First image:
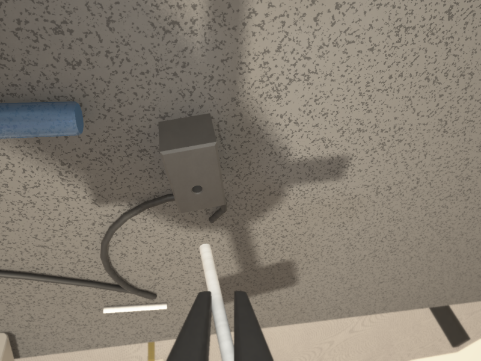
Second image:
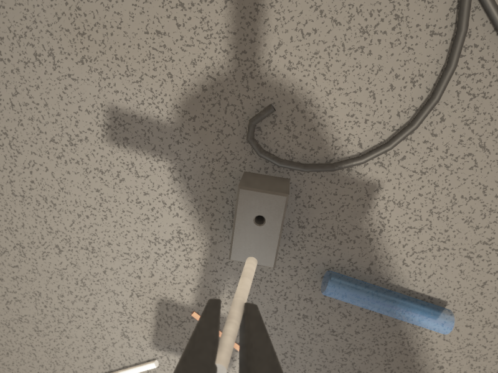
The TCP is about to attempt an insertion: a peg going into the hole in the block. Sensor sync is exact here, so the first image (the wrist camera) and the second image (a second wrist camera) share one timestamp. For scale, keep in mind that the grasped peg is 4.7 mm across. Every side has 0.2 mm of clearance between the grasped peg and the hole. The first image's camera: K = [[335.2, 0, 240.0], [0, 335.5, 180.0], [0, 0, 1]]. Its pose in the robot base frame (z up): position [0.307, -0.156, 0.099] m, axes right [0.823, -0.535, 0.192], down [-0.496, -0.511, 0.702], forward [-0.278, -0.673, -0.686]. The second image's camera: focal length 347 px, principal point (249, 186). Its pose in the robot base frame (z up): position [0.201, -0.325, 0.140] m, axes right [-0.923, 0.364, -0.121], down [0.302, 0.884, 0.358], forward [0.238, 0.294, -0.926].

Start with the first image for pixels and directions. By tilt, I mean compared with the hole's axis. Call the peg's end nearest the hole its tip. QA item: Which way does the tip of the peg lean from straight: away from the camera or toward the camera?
The tip leans 4° away from the camera.
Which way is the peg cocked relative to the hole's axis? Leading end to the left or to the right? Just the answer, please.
Left
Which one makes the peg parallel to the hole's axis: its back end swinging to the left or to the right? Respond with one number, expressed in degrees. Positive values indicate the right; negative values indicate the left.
-3
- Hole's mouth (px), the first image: (197, 189)
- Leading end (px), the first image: (204, 247)
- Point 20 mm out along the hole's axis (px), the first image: (201, 222)
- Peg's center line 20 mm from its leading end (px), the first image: (214, 289)
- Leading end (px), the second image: (251, 261)
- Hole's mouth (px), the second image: (259, 220)
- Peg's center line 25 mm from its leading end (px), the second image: (238, 305)
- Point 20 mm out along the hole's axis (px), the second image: (255, 240)
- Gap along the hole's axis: 34 mm
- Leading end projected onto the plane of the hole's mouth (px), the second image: (259, 223)
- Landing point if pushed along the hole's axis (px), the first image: (196, 187)
